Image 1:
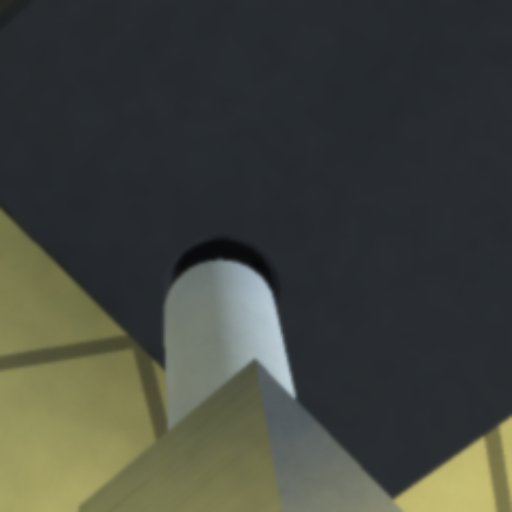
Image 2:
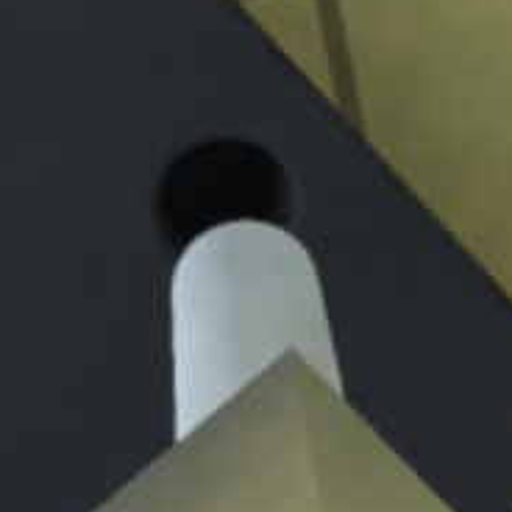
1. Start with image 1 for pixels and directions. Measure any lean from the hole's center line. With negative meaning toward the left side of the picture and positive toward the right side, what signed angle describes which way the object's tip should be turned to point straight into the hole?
+3.8°
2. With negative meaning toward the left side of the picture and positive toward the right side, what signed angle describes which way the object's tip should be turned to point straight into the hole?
+3.8°
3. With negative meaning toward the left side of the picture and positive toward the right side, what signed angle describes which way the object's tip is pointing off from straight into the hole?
-3.8°
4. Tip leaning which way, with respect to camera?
Away from the camera.
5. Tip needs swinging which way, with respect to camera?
Toward the camera.
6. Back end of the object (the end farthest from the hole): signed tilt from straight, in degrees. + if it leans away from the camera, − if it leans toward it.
-6.5°
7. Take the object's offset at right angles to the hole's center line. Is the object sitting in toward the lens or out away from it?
in
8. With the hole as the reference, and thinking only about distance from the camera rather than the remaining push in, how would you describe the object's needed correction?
Further from the camera
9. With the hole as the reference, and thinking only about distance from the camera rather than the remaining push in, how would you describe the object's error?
Closer to the camera than the target
